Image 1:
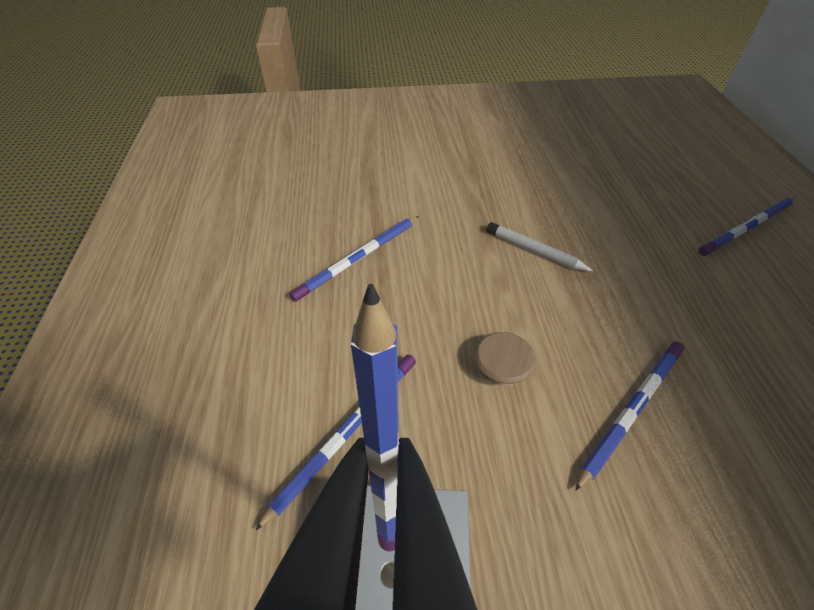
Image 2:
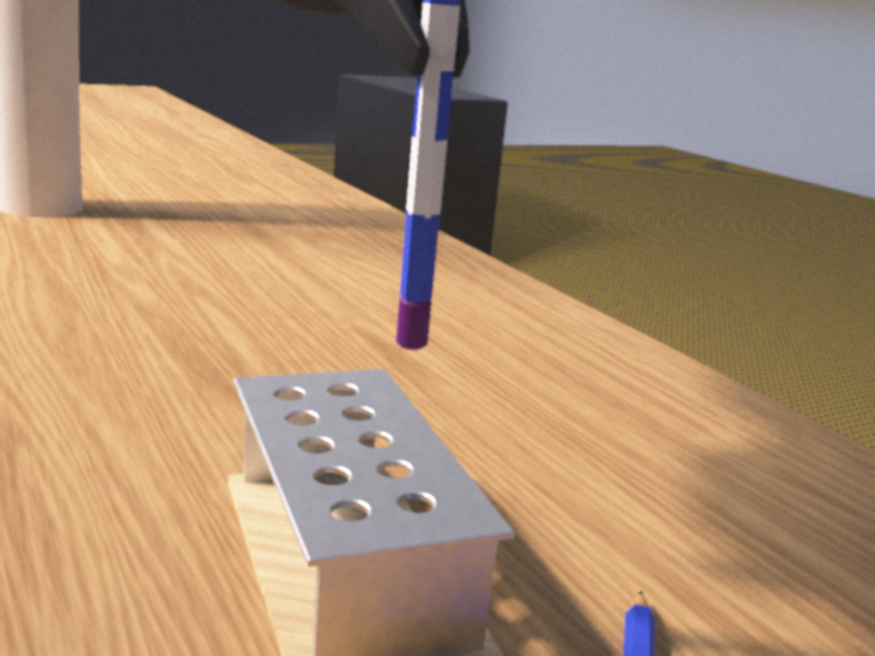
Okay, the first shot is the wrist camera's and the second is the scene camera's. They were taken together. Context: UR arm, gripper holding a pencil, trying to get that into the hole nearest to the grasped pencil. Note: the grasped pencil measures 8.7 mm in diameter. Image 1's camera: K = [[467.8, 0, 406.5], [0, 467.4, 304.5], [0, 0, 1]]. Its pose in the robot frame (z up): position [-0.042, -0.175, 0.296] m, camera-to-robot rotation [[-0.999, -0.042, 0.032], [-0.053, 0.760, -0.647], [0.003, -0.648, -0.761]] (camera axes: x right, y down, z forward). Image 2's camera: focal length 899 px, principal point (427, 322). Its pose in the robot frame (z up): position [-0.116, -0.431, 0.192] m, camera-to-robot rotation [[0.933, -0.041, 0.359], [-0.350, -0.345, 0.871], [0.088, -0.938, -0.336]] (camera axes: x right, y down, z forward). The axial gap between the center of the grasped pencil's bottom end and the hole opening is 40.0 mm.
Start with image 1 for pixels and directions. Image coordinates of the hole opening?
(392, 574)

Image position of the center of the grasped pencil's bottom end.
(389, 539)

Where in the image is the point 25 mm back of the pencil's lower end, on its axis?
(388, 518)

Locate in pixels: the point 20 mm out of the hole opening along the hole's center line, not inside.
(390, 564)

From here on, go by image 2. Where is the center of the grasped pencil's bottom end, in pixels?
(411, 345)

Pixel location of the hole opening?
(394, 468)

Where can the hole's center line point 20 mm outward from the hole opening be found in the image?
(399, 406)

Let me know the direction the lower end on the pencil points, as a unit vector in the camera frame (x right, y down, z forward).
[-0.09, 0.93, 0.35]

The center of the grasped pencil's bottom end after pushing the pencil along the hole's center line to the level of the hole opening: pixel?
(400, 476)

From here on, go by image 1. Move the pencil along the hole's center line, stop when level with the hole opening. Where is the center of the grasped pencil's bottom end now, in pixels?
(392, 563)

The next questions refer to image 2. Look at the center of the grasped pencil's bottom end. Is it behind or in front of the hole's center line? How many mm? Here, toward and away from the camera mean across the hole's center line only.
3.8 mm in front

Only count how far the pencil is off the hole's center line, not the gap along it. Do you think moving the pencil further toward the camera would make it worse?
Yes

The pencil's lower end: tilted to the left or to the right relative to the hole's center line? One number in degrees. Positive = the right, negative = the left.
0

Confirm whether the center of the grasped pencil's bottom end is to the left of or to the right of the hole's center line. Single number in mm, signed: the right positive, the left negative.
1.9

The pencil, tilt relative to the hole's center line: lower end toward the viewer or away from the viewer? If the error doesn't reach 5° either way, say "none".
none

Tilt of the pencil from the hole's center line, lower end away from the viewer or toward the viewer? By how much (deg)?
1° away

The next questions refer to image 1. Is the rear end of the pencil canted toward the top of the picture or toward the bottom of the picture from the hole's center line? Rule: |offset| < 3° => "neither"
neither

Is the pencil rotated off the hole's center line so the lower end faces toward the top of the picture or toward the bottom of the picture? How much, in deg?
1° down
